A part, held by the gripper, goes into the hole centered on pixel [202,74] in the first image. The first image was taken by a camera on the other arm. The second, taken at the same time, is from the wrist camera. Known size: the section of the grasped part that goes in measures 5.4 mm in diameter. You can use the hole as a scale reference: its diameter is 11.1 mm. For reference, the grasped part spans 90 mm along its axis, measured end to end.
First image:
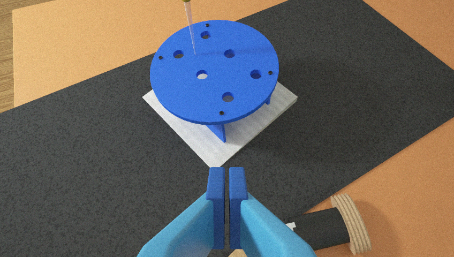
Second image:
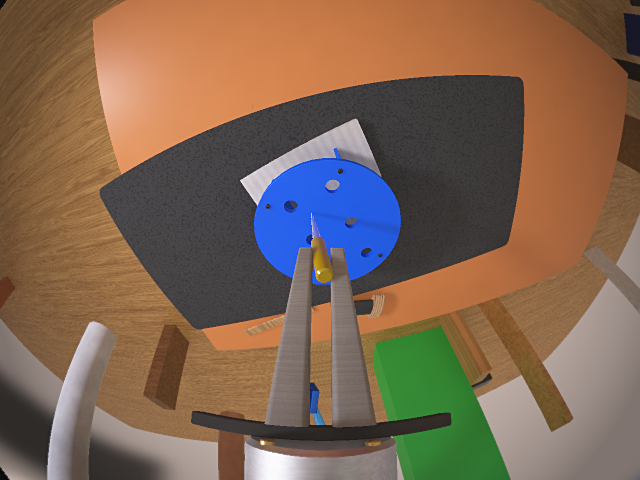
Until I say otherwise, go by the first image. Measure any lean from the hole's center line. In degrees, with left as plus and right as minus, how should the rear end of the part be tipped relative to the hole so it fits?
+2.9°
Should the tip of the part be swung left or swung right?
It should be swung right.
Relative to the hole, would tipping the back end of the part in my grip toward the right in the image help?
No
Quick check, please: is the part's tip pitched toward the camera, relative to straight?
Yes
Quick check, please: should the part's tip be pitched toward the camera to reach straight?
No
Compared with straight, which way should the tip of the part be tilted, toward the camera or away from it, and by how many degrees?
Away from the camera, 11.1°
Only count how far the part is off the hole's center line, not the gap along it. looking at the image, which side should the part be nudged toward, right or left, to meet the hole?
right
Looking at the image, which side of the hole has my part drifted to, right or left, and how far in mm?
Left, 2.1 mm
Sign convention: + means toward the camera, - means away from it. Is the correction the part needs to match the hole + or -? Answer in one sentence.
The correction is +.
